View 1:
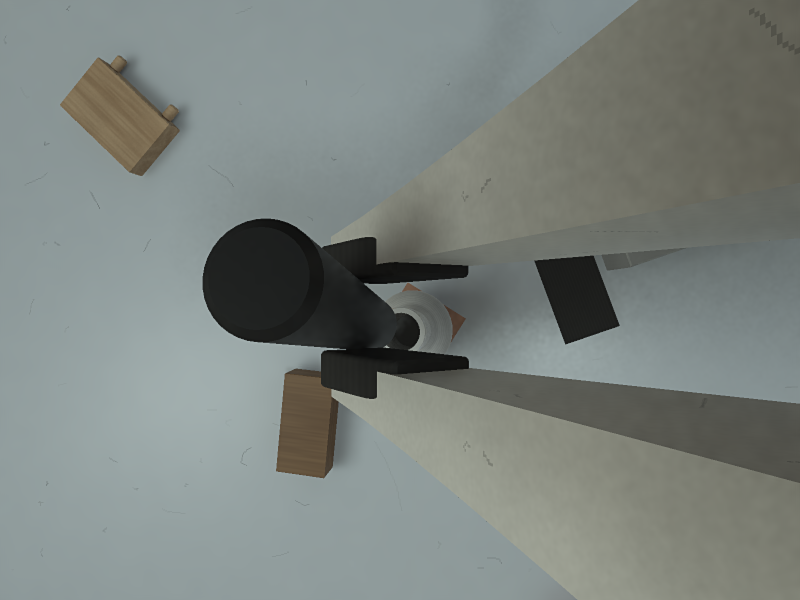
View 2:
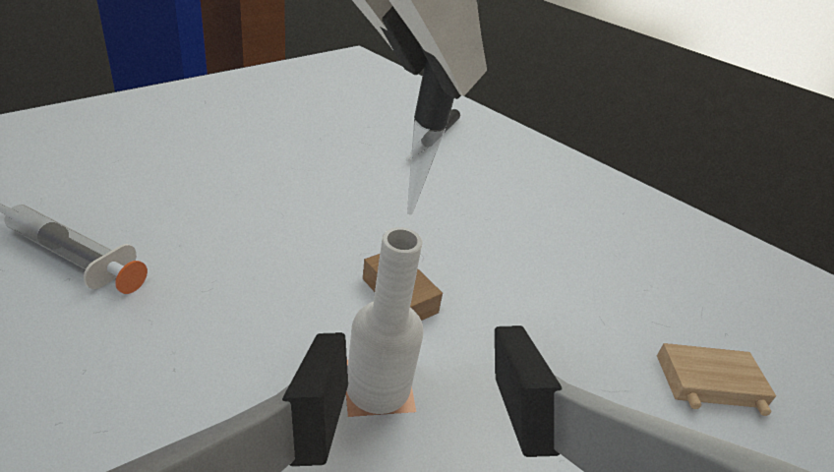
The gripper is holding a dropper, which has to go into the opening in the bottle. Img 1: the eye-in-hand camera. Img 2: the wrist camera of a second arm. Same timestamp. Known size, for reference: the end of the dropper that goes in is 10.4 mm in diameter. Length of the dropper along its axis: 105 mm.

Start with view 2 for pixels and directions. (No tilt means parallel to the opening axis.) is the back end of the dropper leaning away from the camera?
no
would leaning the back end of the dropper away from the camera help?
yes
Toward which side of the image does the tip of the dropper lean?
Left
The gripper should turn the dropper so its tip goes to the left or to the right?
So the tip goes to the right.
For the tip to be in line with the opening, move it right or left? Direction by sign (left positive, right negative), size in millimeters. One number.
1.1
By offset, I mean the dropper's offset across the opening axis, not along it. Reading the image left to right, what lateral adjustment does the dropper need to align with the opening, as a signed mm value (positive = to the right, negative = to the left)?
-1.1 mm
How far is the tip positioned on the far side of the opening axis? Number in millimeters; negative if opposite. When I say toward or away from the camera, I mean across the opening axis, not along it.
1.2
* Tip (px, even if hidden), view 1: [390, 332]
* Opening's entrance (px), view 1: [400, 332]
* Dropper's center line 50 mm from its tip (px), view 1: [361, 320]
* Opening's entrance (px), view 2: [402, 239]
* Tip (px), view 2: [409, 212]
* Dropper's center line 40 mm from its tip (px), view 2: [431, 116]
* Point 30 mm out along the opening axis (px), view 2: [413, 172]
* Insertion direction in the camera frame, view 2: [-0.14, 0.75, 0.65]
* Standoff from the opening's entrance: 11.9 mm
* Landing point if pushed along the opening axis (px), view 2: [405, 237]
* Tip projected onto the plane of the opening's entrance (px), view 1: [395, 332]
